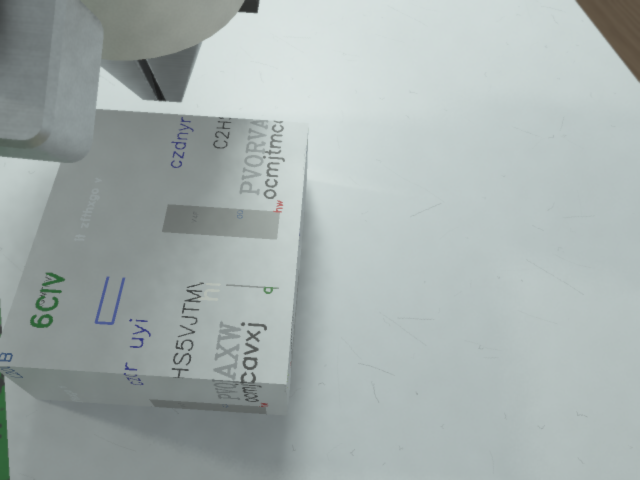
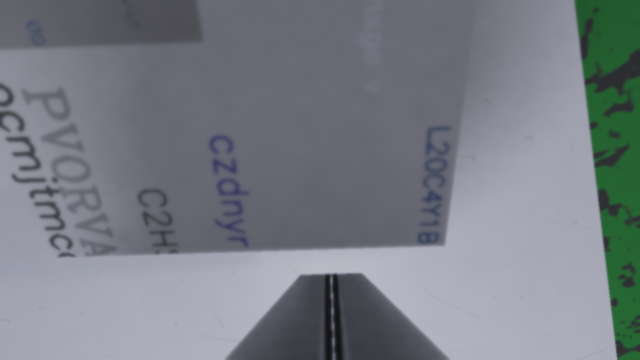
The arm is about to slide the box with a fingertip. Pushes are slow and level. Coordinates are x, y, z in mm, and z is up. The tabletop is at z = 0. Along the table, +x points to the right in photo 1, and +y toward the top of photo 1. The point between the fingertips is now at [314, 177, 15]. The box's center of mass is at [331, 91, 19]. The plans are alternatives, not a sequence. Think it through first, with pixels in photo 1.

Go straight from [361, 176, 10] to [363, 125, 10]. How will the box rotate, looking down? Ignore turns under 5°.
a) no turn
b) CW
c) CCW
Center of mass: [178, 254]
Path: [268, 103] to [269, 195]
Looking along the push, its line passes 34 mm left of the center of mass.
Pushing on the left turns it clockwise.
Answer: b

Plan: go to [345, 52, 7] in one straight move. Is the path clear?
Path of the gripper's tip: [165, 91] to [209, 365]
Height above the table: 15 mm to 7 mm
After 21 mm, a finger hits the box at [113, 111].
Answer: No.

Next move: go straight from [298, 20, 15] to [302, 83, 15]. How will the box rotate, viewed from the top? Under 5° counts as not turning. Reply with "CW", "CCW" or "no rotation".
Center of mass: [178, 254]
Path: [50, 453] to [98, 277]
Looking along the push, its line passes 29 mm left of the center of mass.
Pushing on the left turns it clockwise.
Answer: CW
